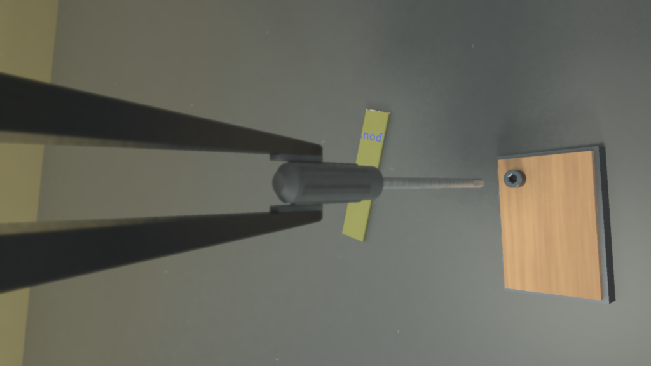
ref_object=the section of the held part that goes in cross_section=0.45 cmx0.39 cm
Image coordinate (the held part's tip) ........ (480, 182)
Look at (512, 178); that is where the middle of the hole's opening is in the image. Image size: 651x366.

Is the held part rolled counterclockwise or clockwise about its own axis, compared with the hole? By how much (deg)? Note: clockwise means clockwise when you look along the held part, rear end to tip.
Hard to tell from this view: probably between 9° clockwise and 21° counterclockwise. A closer look or another angle would help.
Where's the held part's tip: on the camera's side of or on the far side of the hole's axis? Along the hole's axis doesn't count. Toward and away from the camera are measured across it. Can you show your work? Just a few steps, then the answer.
Tip at (480, 182), hole at (512, 178)
Gap along the axis ≈ 44.9 mm
Pushed straight in, it lands at (520, 182)
Its miss has a component of 8.0 px towards the camera
Scale that way ≈ 1.8 px/mm
Offset = 8.0 / 1.8 = 4.4 mm
Answer: camera's side
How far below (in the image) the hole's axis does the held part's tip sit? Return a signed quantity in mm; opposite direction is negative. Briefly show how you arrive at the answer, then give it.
Tip at (480, 182), hole at (512, 178)
Gap along the axis ≈ 44.9 mm
Pushed straight in, it lands at (520, 182)
Its miss has a component of 4.2 px down in the image
Scale that way ≈ 1.79 px/mm
Offset = 4.2 / 1.79 = 2.3 mm
Answer: 2.3
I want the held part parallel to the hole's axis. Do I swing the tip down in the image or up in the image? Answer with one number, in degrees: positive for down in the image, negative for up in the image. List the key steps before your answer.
Tip at (480, 182)
50 mm back along its center line: (419, 182)
If it were straight, that would be at (419, 182)
The difference has a component of 0.0 px down in the image
At about 2.48 px/mm, that's 0.0 / 2.48 = 0.0 mm
Its rear end leans asin(0.0 / 50) = 0° that way
Answer: 0
